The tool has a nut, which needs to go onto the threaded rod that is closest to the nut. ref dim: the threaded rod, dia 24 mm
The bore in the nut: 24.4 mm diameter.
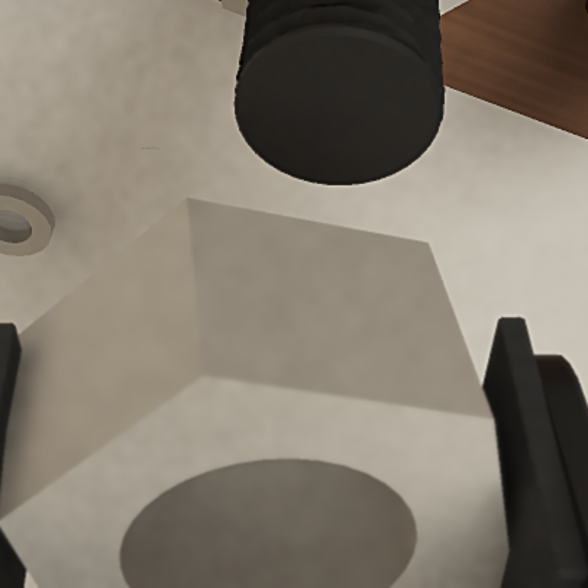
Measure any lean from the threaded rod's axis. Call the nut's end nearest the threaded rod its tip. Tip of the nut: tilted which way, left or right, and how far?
11° to the left
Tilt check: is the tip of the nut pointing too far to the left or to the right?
left
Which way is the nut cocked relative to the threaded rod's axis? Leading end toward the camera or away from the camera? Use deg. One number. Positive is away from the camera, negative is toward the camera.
8
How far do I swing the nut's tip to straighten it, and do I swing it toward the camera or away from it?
8°, toward the camera
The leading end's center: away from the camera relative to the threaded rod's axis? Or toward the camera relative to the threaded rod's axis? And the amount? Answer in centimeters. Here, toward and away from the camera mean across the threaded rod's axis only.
Away, 0.76 cm
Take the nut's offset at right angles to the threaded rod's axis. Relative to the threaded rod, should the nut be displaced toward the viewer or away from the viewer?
Toward the viewer
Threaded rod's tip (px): x=336, y=115
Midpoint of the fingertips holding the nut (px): x=254, y=380
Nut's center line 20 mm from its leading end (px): x=267, y=549
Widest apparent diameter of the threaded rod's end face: 197 px
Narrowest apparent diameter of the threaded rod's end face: 149 px
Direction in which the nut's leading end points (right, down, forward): [-0.05, -0.61, 0.79]
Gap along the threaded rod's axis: 2.98 cm
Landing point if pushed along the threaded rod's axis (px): x=269, y=159
